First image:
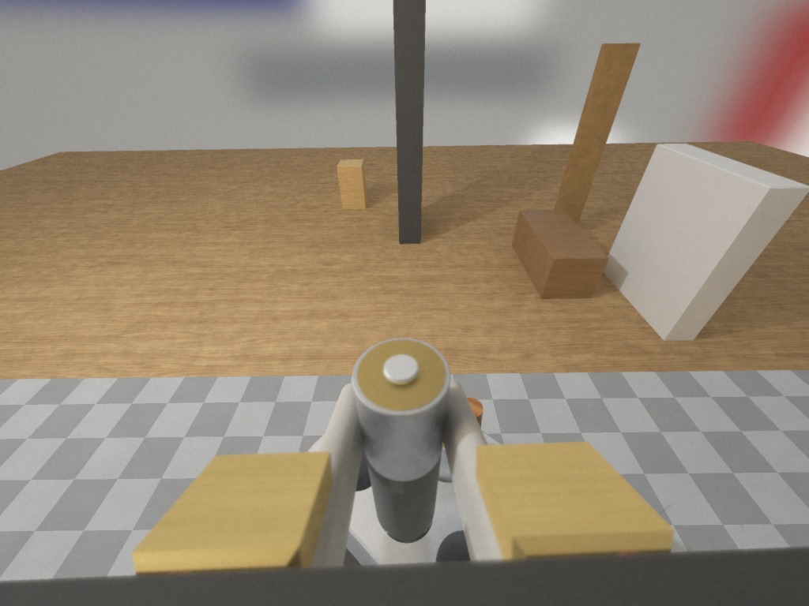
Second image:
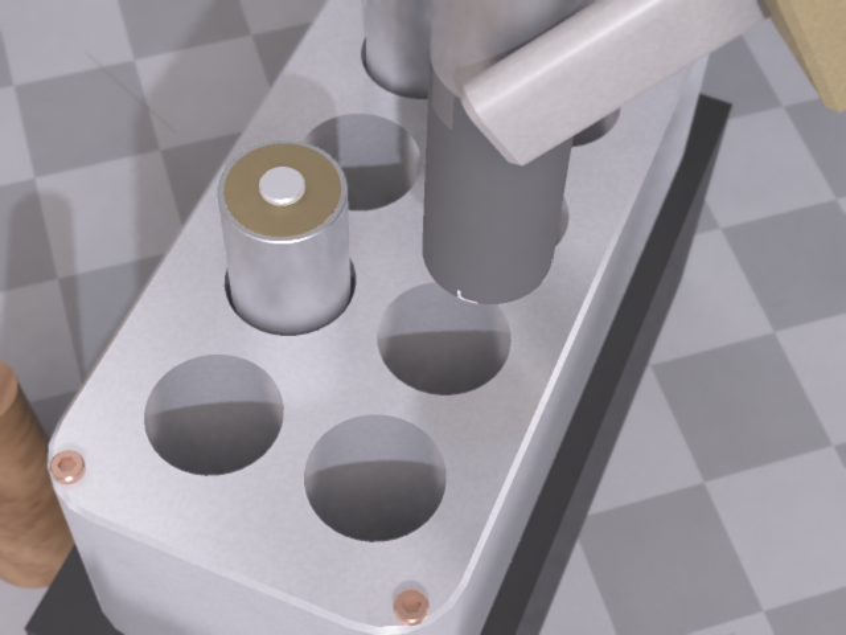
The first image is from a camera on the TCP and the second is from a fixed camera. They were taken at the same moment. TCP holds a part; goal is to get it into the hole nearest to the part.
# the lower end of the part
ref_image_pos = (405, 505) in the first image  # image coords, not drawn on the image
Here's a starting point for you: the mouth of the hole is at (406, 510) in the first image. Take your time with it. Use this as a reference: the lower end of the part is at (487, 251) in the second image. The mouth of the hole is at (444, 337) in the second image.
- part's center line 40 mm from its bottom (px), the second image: (507, 52)
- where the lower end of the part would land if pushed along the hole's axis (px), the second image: (479, 329)
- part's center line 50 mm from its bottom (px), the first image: (402, 416)

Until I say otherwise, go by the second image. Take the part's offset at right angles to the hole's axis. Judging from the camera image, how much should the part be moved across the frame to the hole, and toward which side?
5.2 mm toward the left

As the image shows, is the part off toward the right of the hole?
Yes
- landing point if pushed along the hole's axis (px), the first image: (406, 527)
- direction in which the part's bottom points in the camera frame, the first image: [0.01, 0.78, 0.63]
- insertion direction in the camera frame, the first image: [0.01, 0.78, 0.63]
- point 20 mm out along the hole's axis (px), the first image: (406, 487)

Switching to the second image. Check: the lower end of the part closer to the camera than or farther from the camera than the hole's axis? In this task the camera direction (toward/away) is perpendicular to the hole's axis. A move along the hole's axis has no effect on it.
farther

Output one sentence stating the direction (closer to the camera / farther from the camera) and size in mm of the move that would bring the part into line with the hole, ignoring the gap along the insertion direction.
Move it 1.8 mm closer to the camera.
